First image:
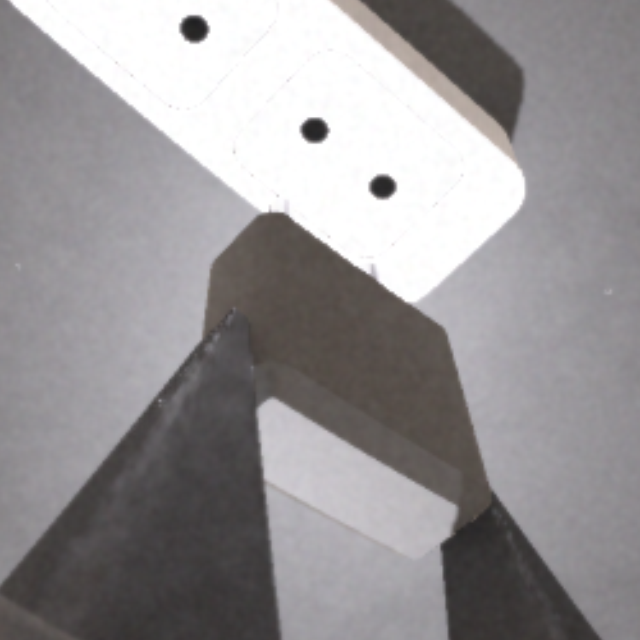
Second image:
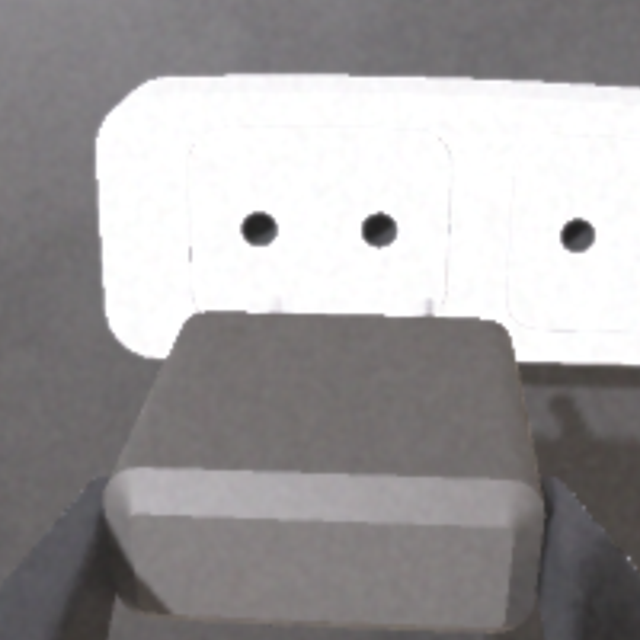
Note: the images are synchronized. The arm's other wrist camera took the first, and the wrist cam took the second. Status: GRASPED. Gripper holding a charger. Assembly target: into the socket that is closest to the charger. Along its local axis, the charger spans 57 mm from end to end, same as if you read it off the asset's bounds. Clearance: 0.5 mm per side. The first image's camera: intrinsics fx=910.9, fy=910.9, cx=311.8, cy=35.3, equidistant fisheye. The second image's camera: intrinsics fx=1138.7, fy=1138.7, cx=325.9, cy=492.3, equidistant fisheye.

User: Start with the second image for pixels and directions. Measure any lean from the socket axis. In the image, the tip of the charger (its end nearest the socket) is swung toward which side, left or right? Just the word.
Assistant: right

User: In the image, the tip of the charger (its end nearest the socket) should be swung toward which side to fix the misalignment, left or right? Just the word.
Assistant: left

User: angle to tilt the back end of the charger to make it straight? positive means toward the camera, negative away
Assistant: +2°

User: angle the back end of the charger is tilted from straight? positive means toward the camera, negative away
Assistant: -2°

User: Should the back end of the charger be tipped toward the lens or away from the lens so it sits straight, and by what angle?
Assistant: Toward the lens, 2°

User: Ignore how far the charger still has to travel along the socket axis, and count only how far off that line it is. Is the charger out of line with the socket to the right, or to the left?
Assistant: right

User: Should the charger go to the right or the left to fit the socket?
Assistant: It should go to the left.
